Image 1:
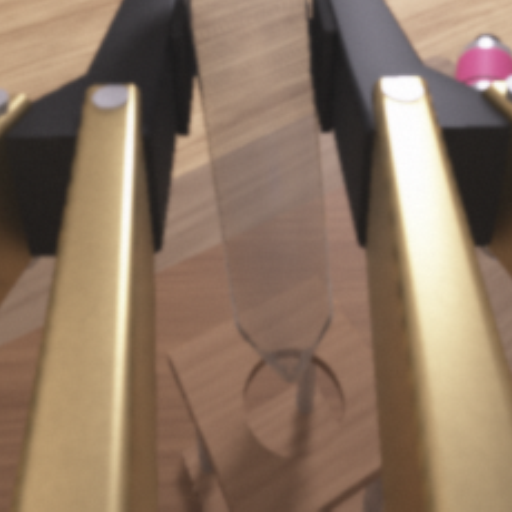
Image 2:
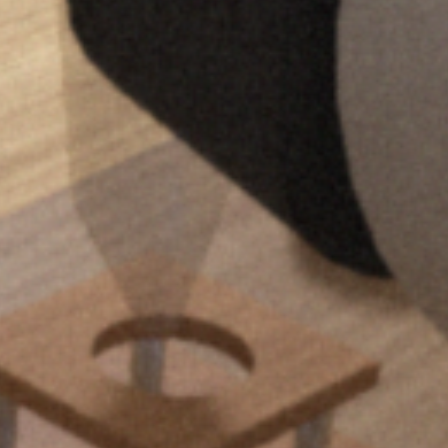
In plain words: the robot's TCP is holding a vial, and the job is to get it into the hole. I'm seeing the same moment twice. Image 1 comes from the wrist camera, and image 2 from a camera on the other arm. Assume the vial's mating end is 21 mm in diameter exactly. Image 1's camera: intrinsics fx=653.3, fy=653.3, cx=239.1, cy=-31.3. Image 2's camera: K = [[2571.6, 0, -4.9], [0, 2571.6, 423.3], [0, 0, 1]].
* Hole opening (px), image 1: [293, 399]
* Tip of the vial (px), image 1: [290, 372]
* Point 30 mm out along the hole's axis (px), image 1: [296, 320]
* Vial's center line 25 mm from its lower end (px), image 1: [280, 287]
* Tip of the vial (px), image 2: [158, 325]
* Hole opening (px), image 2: [173, 354]
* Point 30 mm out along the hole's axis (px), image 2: [194, 150]
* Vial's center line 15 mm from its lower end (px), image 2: [152, 219]
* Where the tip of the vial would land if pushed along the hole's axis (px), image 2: [157, 336]
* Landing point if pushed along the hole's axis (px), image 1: [290, 376]

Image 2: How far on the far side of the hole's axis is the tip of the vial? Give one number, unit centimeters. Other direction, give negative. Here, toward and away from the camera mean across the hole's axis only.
0.43

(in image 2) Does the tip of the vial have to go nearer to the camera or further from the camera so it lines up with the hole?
Nearer

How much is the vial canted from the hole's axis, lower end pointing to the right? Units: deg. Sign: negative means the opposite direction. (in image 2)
8.7

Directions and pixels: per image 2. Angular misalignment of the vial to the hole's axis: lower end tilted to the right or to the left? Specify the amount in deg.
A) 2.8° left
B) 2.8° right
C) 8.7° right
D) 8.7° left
C

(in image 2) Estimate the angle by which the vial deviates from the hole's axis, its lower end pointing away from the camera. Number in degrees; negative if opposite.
-7.6

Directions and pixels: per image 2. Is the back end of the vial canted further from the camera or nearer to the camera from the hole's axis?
Further

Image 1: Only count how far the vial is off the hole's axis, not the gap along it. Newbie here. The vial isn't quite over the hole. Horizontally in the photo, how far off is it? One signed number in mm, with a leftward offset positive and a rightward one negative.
+0.9 mm
